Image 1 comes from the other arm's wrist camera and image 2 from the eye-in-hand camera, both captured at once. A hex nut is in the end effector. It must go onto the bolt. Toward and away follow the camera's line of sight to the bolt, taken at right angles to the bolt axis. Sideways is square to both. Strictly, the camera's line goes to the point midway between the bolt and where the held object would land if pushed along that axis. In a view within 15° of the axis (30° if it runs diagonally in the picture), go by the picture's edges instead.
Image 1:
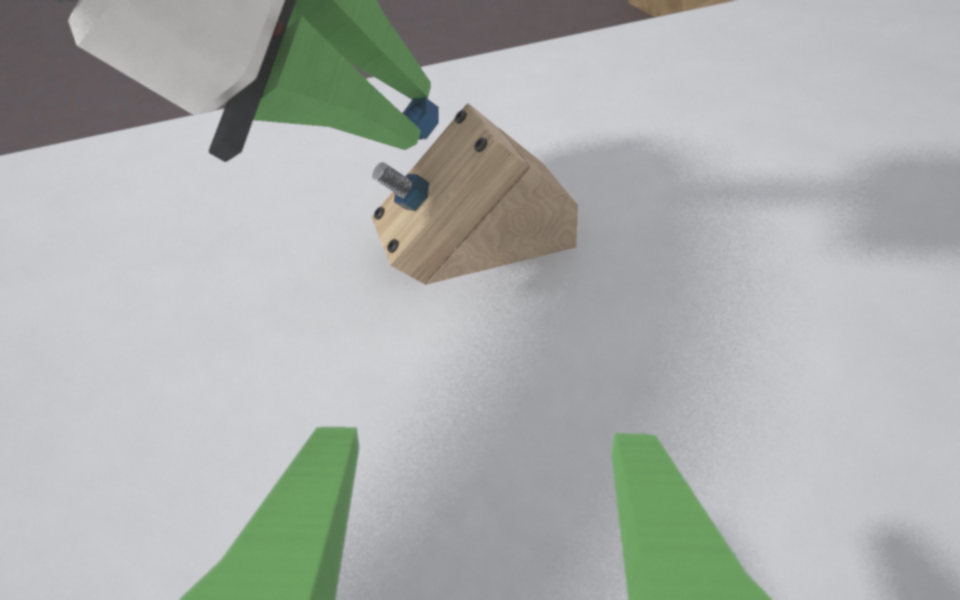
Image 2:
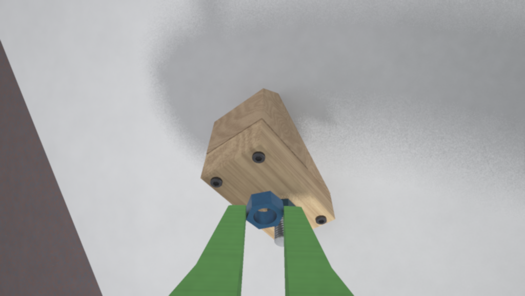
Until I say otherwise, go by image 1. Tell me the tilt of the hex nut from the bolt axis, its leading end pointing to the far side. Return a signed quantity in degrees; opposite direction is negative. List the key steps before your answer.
Leading end at (426, 123)
10 mm back along its center line: (406, 109)
If it were straight, that would be at (405, 108)
The difference has a component of 1.1 px to the near side
At about 1.25 px/mm, that's 1.1 / 1.25 = 0.9 mm
Its tail end leans asin(0.9 / 10) = 5° that way, so its leading end points to the far side
Answer: 5

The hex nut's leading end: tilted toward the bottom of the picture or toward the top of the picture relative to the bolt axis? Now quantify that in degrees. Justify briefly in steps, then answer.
Leading end at (426, 123)
10 mm back along its center line: (406, 109)
If it were straight, that would be at (405, 108)
The difference has a component of 1.0 px toward the bottom of the picture
At about 2.93 px/mm, that's 1.0 / 2.93 = 0.3 mm
Its tail end leans asin(0.3 / 10) = 2° that way, so its leading end points toward the top of the picture
Answer: Up, 2°

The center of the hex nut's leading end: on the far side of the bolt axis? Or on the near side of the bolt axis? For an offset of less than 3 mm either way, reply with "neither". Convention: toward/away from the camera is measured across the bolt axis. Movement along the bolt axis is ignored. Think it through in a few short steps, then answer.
Image 1: leading end at (426, 123), bolt at (378, 170)
Image 2: leading end at (264, 203), bolt at (282, 242)
Let g be the gap along the axis, d the offset away from image 1's camera, and s the offset downward in image 1
s ≈ -24.0 mm
In image 1 it looks -5.6 mm out along the axis: 0.9 g + 0.43 d + 0.02 s = -5.6
In image 2 it looks -6.9 mm across the axis (right is positive): -0.68 d + 0.74 s = -6.9
Solving: g = 1.9 mm, d = -16.0 mm
Answer: Near side
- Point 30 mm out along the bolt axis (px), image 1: (312, 127)
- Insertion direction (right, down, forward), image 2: [0.02, -0.61, 0.79]
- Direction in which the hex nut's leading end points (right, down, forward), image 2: [-0.06, -0.58, 0.82]
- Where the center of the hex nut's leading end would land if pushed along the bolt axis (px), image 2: (264, 199)
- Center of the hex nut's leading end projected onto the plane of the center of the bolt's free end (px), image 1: (430, 126)

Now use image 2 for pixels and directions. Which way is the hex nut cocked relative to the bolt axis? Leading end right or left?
Left

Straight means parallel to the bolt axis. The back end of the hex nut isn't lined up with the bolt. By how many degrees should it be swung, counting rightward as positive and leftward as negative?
-5°
